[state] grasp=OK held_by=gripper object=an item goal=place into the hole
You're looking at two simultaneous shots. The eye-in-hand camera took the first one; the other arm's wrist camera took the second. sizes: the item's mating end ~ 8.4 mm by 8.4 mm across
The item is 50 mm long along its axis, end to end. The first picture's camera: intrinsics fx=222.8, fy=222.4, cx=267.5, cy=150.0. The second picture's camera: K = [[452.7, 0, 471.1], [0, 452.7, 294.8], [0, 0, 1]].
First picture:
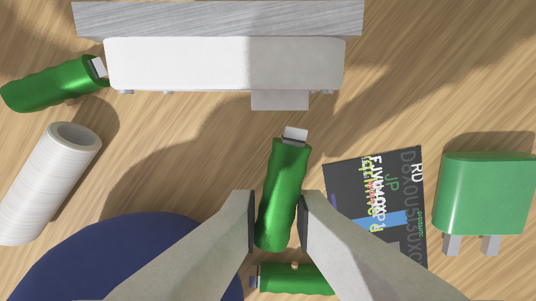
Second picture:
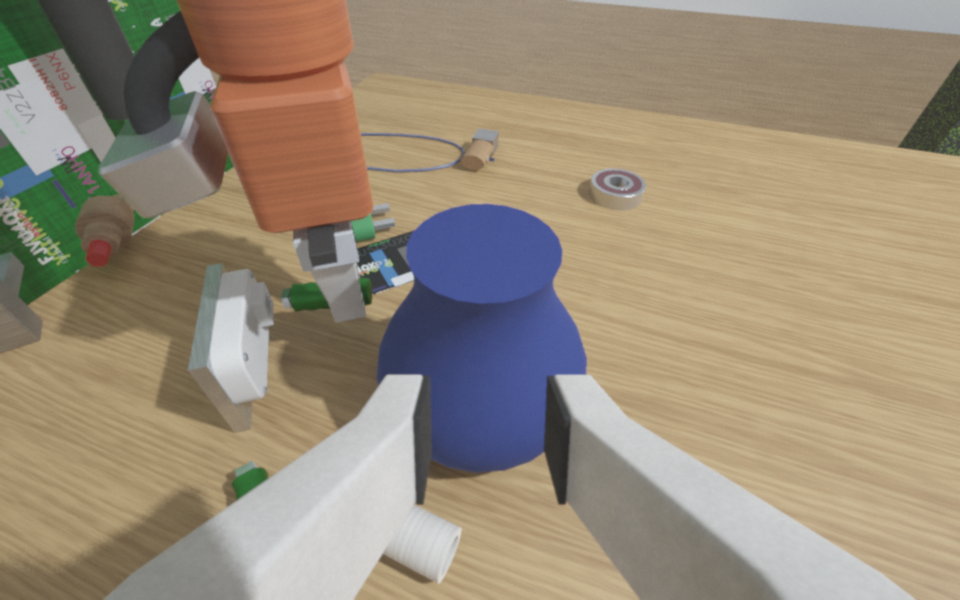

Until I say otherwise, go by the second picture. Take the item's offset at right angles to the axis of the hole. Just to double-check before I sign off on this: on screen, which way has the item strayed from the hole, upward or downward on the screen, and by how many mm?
Upward, 1.0 mm
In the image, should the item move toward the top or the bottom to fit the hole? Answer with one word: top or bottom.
bottom
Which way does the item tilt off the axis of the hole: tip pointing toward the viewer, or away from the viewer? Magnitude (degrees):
10° away
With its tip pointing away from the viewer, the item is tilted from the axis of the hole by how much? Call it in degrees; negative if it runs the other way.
+10
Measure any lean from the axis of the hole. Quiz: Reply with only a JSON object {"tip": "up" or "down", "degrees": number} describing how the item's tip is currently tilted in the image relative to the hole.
{"tip": "up", "degrees": 6}
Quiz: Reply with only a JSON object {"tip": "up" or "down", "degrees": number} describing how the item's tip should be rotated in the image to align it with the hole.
{"tip": "down", "degrees": 6}
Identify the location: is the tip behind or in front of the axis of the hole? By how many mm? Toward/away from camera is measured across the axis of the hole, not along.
8.1 mm behind
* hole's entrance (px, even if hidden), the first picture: (278, 108)
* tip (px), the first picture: (295, 126)
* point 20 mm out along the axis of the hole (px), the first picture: (278, 162)
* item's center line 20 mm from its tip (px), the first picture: (284, 175)
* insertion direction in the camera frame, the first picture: [0.00, -0.97, -0.24]
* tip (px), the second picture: (284, 298)
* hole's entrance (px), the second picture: (268, 303)
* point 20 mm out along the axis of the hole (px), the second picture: (305, 296)
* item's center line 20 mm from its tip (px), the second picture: (318, 295)
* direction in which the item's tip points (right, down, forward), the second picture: [-1.00, 0.08, -0.04]
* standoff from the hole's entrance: 7.1 mm
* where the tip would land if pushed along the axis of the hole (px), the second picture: (271, 301)
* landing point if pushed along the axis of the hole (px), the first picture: (296, 108)
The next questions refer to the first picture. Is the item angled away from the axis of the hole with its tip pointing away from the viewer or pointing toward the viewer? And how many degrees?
3° away
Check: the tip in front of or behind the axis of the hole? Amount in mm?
5.2 mm behind
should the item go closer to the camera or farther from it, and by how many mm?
closer to the camera, 5.2 mm
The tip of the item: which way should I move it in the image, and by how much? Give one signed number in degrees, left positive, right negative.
11°
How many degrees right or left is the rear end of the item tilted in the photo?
11° left.
